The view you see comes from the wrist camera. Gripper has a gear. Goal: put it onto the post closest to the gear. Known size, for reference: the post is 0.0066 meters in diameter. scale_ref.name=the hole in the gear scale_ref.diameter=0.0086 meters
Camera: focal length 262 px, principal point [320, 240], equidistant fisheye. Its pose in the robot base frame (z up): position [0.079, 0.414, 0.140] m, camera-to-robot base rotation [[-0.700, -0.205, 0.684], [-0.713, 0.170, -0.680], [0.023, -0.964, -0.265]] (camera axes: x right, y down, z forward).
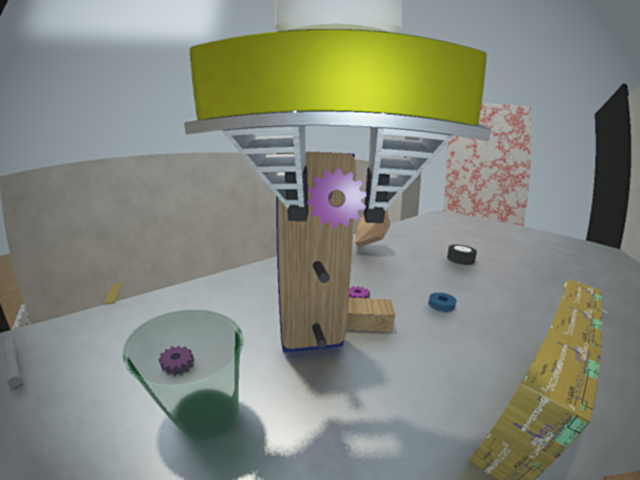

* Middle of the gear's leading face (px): [336, 197]
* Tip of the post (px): [327, 194]
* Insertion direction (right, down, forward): [-0.21, -0.26, 0.94]
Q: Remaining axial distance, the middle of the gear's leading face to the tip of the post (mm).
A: Can't tell exactly when looking along the axis: probably 8 to 23 mm. A side view would help.
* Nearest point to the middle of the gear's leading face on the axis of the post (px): [333, 196]
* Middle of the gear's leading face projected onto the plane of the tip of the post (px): [330, 195]
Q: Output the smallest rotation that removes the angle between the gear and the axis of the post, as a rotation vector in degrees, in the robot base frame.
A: [-2, -3, 15]
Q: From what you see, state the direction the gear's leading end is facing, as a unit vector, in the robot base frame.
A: [0.67, -0.74, -0.06]
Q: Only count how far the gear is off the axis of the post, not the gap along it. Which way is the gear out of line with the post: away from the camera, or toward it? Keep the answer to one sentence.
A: It is out of line away from the camera.
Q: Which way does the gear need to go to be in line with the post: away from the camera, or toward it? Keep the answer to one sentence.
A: It needs to go toward the camera.
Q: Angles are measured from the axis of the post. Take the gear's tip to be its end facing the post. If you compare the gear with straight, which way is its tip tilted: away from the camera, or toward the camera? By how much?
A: Away from the camera, 16 degrees
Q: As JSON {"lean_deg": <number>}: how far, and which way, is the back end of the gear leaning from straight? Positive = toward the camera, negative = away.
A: {"lean_deg": 16}
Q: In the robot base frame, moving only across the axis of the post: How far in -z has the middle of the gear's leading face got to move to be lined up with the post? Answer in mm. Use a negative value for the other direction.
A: -0.5
